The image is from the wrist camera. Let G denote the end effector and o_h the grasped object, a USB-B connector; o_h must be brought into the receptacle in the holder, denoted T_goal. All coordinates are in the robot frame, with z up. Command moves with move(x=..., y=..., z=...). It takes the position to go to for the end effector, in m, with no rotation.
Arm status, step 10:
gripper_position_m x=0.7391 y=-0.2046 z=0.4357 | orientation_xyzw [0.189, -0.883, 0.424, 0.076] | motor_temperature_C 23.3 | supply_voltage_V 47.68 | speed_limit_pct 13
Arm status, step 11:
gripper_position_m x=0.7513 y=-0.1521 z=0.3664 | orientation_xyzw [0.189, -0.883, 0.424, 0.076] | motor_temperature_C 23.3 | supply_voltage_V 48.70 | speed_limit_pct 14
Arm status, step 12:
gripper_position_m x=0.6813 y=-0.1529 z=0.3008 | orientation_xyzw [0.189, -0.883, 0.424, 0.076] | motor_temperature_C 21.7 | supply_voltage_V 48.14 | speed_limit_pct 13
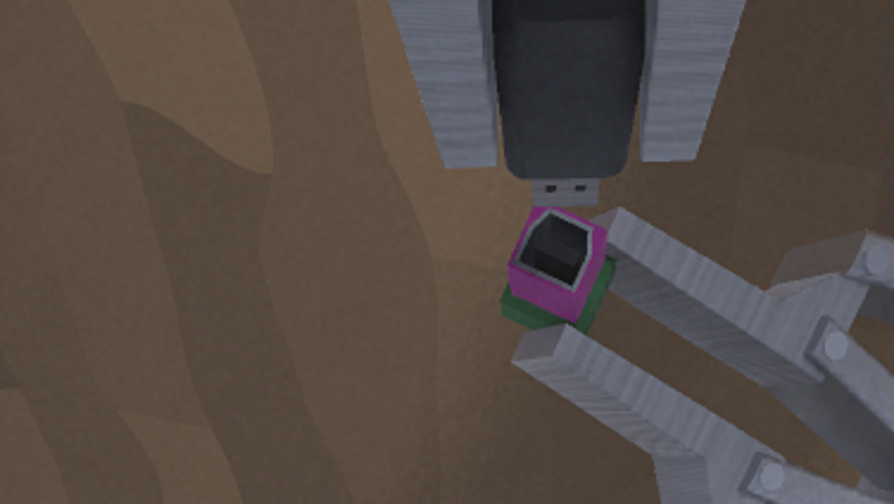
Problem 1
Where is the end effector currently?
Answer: x=0.6813 y=-0.1529 z=0.3008

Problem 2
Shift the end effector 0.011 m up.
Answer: move(x=0.6813, y=-0.1529, z=0.3118)
